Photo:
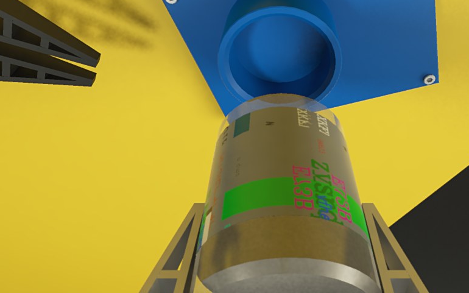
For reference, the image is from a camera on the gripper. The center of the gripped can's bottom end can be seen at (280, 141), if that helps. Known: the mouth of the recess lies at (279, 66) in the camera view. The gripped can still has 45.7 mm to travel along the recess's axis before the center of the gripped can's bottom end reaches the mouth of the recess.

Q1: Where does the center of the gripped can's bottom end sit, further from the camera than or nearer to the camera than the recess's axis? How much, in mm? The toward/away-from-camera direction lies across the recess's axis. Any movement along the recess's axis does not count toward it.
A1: 1.6 mm further
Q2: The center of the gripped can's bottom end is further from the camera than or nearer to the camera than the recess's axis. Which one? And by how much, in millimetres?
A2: 1.6 mm further
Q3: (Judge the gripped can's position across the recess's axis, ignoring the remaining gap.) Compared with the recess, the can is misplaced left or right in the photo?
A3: Right
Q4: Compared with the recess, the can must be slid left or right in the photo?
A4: Left
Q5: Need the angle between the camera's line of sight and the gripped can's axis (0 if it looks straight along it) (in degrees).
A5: 43
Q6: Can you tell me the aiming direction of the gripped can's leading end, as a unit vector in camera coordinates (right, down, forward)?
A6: [-0.03, -0.62, 0.79]
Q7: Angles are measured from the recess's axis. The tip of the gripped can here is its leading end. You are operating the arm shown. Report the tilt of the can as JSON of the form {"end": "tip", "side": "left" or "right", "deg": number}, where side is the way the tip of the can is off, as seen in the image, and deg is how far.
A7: {"end": "tip", "side": "left", "deg": 2}
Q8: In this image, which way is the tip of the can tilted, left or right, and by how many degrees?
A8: Left, 2 degrees
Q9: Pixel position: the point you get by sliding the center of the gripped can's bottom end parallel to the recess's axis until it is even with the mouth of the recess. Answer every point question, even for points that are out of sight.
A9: (281, 69)
